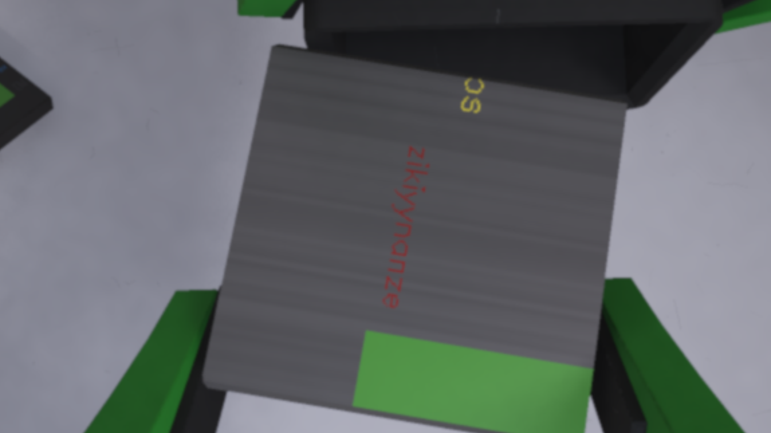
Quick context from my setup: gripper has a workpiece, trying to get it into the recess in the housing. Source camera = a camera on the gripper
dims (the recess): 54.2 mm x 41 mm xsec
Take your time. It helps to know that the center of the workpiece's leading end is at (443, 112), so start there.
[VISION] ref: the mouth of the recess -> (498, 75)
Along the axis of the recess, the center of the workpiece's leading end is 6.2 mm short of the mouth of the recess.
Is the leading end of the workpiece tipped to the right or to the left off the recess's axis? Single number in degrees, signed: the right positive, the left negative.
11
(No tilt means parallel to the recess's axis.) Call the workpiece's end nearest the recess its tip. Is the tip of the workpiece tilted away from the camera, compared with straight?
Yes
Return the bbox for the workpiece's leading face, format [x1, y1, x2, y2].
[279, 43, 620, 166]
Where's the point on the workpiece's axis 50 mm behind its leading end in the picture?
(393, 408)
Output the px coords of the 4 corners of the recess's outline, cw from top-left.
(329, 37), (696, 27), (627, 104), (347, 112)
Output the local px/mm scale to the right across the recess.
5.9
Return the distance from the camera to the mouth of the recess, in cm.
15.5 cm
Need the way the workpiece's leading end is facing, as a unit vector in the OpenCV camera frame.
[0.17, -0.97, 0.18]
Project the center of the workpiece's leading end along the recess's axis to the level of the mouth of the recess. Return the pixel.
(442, 77)
